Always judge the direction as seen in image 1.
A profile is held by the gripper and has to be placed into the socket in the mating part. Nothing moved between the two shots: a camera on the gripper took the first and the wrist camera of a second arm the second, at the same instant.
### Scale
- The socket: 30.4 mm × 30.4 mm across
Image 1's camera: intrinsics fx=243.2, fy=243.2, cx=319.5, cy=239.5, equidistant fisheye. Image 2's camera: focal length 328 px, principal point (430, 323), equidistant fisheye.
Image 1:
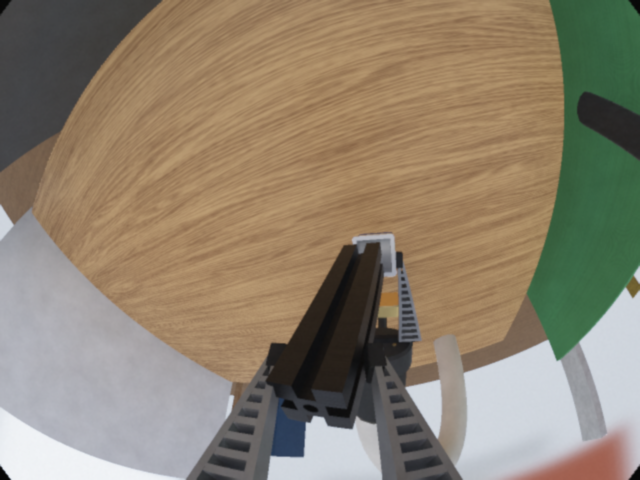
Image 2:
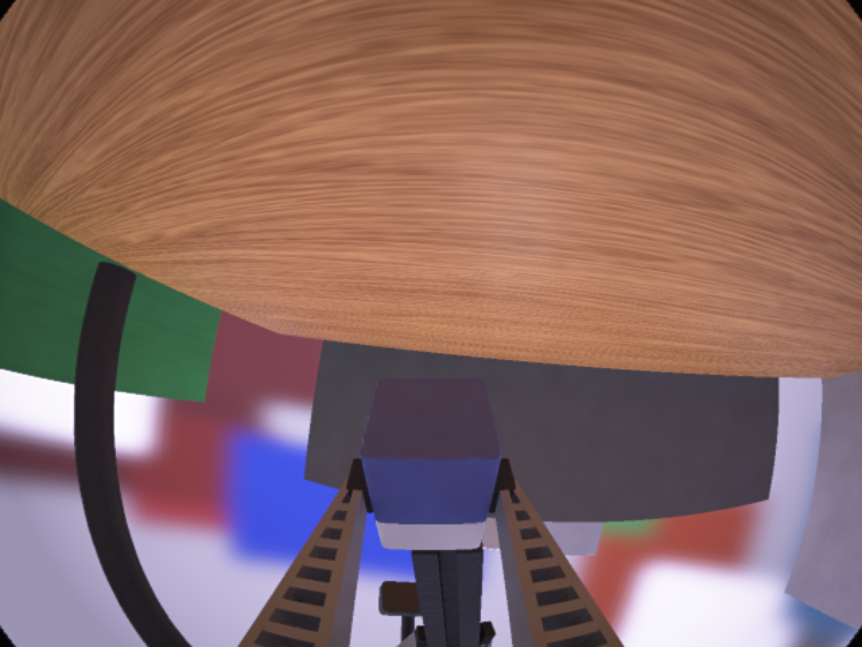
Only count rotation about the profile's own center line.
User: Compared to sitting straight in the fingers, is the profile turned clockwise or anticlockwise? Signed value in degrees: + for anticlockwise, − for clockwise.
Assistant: 12
